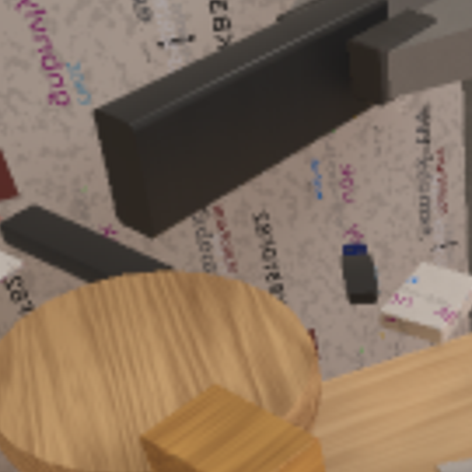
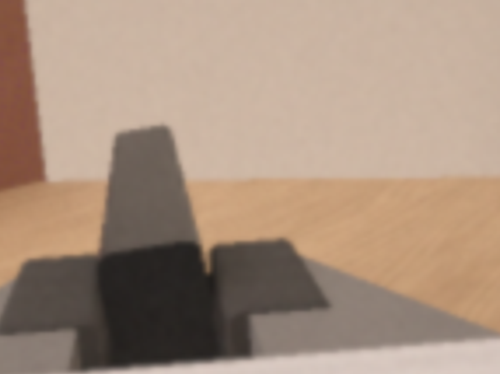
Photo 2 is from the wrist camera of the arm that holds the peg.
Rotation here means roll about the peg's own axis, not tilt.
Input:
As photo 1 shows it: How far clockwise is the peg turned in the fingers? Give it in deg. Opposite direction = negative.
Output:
5

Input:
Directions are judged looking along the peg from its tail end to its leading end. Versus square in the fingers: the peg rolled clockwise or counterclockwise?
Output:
counterclockwise

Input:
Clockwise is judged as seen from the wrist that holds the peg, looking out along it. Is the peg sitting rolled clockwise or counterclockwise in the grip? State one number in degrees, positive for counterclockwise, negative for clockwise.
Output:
5

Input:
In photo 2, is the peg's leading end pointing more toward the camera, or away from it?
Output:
away

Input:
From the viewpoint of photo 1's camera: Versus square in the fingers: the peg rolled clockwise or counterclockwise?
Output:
clockwise
